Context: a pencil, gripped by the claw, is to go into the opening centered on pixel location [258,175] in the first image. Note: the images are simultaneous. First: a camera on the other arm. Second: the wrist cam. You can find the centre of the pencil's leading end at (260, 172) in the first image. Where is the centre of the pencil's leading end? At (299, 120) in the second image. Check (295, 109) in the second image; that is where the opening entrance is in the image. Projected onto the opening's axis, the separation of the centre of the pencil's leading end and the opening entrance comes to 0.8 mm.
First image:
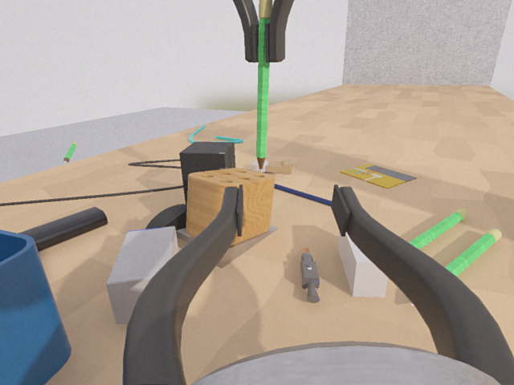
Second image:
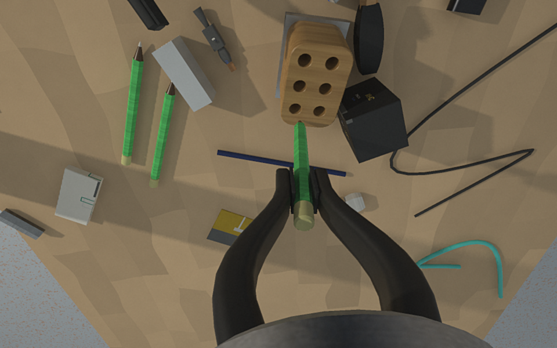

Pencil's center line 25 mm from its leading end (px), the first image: (261, 143)
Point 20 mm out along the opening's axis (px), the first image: (261, 150)
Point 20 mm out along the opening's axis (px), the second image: (296, 124)
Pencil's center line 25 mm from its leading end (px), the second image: (300, 132)
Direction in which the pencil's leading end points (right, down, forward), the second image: [0.07, -0.52, 0.85]
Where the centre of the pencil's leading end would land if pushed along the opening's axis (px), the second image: (299, 119)
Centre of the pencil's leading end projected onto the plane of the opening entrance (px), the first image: (260, 173)
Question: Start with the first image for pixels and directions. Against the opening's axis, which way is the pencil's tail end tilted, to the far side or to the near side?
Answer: Near side
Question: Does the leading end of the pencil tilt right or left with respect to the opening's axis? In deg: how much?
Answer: 3.5 degrees right
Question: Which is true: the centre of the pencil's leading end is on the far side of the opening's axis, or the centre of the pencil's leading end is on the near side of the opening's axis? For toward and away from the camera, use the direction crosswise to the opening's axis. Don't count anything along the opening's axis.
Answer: Far side
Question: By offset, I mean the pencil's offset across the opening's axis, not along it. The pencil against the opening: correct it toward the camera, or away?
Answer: toward the camera
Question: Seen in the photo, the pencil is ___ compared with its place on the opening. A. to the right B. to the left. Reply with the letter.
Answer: A
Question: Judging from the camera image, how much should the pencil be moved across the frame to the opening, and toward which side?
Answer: 1.4 mm toward the left
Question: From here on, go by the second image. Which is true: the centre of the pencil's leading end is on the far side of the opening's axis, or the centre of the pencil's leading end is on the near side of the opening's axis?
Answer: Far side
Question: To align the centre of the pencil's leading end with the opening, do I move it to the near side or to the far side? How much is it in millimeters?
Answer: 10.1 mm to the near side
